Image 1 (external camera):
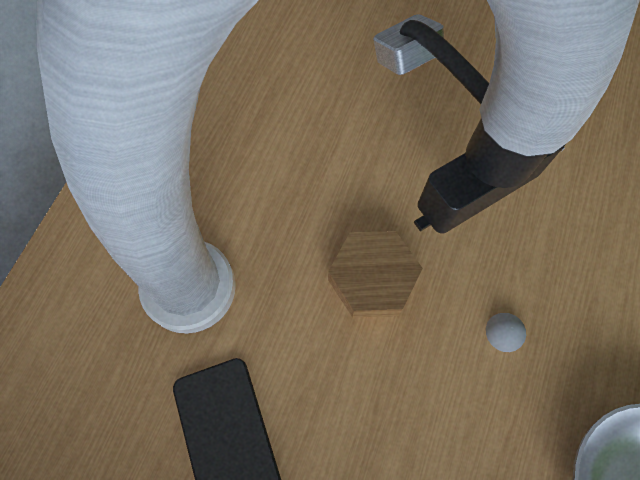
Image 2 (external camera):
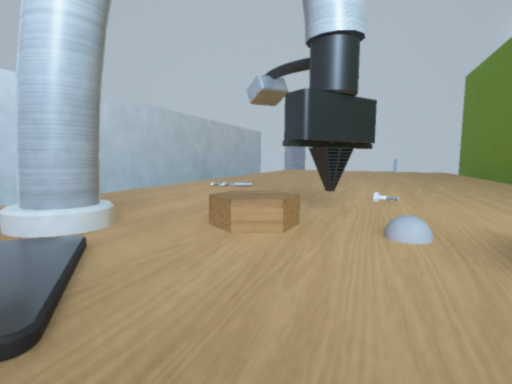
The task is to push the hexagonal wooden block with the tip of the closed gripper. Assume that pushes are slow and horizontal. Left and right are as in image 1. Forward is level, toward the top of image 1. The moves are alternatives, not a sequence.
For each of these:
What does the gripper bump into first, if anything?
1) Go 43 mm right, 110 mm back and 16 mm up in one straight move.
Nothing
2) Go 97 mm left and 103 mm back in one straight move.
The hexagonal wooden block
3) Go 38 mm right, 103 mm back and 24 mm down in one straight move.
The dome
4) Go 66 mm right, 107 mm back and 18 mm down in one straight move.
Nothing
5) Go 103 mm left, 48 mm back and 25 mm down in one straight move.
The hexagonal wooden block
